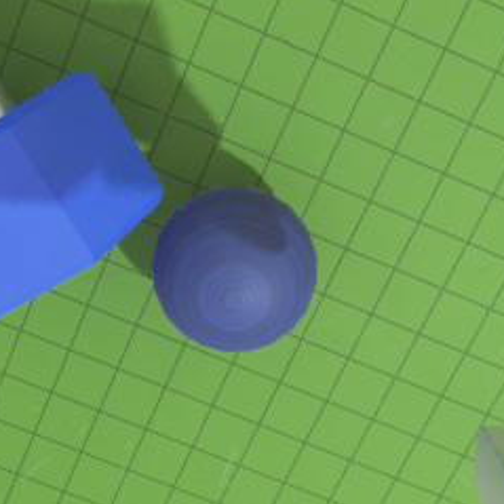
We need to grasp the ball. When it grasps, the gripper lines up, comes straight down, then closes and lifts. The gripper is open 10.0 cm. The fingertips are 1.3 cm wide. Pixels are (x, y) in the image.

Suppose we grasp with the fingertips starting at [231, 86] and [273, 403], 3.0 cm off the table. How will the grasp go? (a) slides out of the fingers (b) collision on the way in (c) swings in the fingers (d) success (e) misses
d
